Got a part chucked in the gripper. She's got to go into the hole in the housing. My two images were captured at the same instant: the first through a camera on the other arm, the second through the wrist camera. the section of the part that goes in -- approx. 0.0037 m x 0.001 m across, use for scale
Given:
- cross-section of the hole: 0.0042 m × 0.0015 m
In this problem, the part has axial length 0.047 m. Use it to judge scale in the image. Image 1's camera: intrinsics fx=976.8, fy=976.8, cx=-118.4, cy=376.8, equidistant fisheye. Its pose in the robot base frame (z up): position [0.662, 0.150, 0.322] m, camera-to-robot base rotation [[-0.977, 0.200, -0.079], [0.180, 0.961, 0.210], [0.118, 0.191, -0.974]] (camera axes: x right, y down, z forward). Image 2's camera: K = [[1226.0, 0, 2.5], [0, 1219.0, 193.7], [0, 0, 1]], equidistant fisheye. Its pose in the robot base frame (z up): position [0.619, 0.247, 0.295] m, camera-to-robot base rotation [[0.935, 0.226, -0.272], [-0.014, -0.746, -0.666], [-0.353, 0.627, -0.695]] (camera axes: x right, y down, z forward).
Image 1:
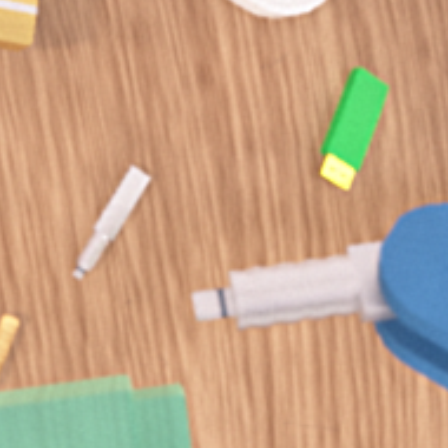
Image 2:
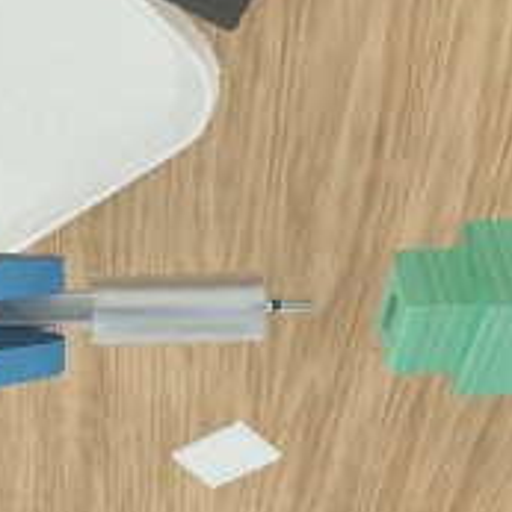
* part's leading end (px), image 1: (194, 306)
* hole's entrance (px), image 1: (188, 425)
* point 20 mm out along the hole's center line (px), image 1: (369, 399)
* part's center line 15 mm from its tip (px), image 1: (321, 288)
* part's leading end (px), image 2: (309, 304)
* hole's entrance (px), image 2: (389, 313)
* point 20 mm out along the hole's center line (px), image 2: (124, 320)
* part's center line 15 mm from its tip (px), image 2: (137, 309)
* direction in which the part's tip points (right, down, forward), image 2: [1.00, -0.02, -0.02]
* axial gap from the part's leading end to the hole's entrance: 2.8 mm
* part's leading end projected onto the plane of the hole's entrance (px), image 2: (340, 303)
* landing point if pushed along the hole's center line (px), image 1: (170, 310)
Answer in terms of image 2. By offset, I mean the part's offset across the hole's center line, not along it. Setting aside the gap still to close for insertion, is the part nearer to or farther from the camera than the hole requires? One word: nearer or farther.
farther
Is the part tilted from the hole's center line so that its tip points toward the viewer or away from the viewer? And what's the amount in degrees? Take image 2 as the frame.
0°
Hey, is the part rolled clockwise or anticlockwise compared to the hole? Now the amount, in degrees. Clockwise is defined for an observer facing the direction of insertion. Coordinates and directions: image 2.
37° clockwise
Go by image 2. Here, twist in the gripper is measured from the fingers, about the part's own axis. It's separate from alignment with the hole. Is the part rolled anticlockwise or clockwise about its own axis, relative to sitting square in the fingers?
anticlockwise
